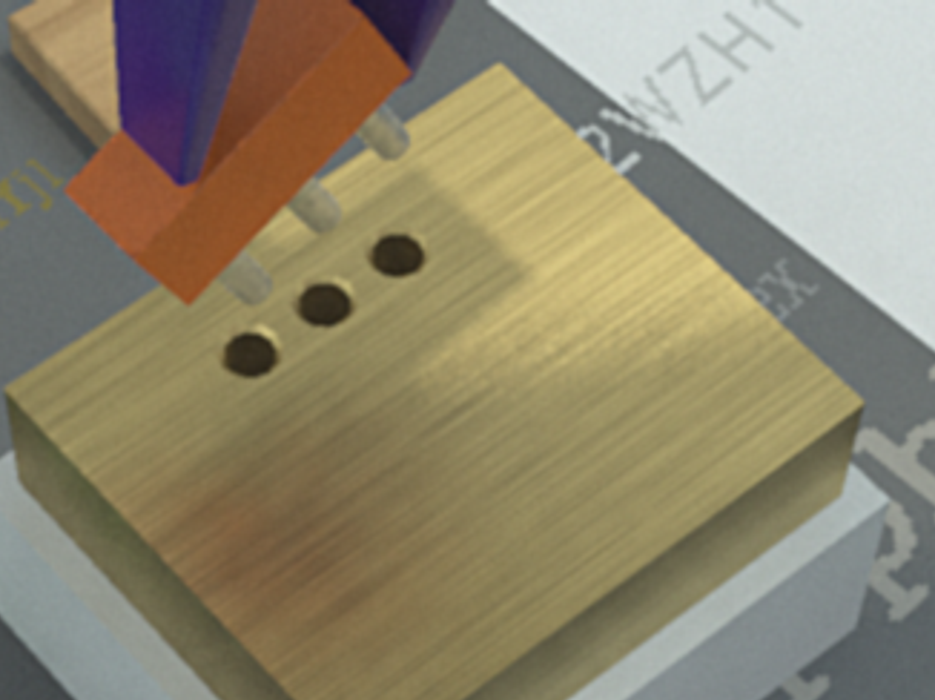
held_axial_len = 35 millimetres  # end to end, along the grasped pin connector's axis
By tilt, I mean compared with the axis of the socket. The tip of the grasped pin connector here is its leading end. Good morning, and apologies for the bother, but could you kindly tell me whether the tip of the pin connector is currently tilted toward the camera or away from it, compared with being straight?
Away

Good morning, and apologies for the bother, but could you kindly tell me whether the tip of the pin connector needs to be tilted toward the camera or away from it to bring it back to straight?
Toward

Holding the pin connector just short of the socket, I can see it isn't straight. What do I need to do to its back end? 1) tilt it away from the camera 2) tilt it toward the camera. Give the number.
1

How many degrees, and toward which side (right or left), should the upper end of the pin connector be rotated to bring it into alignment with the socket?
20° to the right
